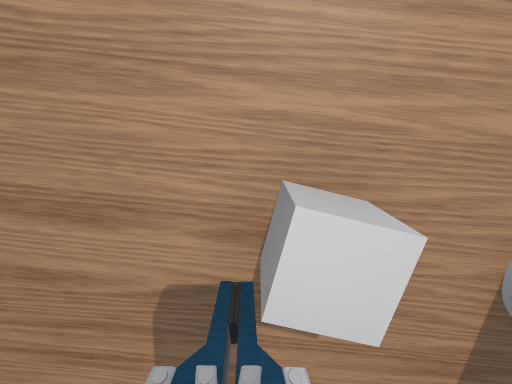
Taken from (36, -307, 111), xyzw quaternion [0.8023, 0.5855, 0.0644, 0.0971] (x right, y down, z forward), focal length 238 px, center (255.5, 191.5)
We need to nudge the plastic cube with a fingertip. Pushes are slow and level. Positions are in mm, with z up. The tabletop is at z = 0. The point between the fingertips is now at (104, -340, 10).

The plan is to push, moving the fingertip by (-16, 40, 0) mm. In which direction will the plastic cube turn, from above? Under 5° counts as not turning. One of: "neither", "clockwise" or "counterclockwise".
clockwise
